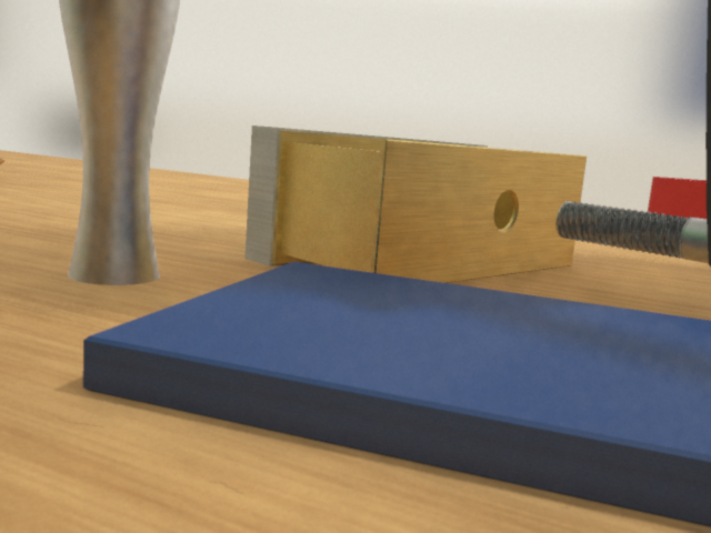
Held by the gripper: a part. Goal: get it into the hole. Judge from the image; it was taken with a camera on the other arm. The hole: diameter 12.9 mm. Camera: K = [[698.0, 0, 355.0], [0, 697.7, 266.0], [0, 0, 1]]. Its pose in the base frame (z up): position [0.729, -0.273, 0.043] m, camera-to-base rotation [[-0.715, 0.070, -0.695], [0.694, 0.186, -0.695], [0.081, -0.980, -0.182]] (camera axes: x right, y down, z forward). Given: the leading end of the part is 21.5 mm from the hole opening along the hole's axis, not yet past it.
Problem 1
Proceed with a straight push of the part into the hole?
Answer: Yes. It's lined up and straight, so slide it straight in.
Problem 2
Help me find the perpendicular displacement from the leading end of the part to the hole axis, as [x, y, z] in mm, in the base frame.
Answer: [0.0, 0.0, -0.2]
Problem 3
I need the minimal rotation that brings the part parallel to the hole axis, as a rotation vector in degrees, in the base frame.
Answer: [0, 0, 0]
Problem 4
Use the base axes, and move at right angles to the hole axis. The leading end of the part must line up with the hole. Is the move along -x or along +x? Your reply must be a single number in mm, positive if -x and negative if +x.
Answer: 0.0
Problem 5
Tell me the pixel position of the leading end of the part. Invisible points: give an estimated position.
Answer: (564, 219)
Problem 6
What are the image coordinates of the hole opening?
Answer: (506, 211)
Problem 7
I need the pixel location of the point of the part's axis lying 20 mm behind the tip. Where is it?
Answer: (626, 229)
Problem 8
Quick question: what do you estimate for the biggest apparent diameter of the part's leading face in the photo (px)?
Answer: 37
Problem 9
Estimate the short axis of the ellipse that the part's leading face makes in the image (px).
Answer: 18
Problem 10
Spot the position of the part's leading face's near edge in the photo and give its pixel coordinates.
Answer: (555, 218)
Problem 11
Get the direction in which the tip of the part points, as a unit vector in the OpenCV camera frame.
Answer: [-0.69, -0.19, 0.70]
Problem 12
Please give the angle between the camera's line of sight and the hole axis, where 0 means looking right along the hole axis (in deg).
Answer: 57
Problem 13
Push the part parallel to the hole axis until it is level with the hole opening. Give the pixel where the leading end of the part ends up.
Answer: (506, 210)
